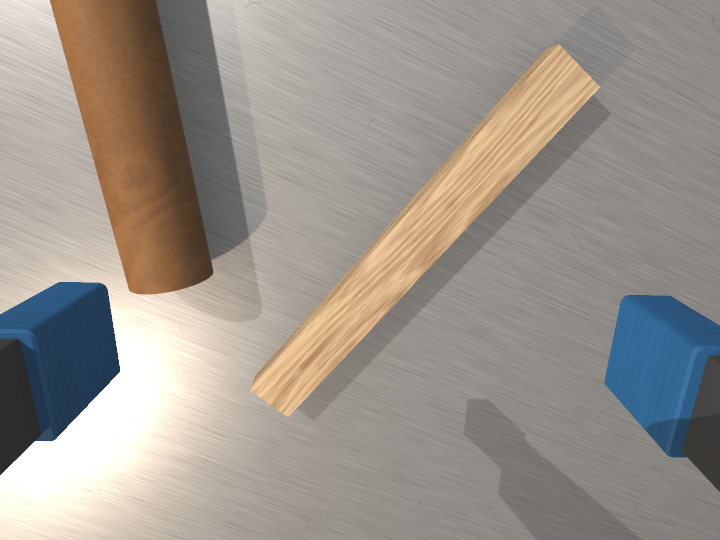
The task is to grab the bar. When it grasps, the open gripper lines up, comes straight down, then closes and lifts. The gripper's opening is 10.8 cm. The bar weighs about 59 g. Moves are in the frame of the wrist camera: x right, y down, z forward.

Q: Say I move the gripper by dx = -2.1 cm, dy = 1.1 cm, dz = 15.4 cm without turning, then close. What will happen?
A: It's held firmly, and lifts cleanly.

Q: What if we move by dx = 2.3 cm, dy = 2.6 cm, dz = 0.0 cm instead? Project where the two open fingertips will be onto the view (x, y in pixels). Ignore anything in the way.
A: (220, 448) and (717, 461)

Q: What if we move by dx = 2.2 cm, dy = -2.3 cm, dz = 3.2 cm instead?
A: (251, 233) and (629, 242)

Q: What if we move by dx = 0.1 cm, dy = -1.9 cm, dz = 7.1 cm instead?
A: (218, 253) and (512, 259)

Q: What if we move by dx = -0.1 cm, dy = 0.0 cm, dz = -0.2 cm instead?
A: (106, 330) and (611, 342)

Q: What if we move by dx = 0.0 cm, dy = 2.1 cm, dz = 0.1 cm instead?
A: (117, 426) and (608, 438)

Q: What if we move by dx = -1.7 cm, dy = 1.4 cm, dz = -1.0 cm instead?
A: (1, 404) and (548, 418)
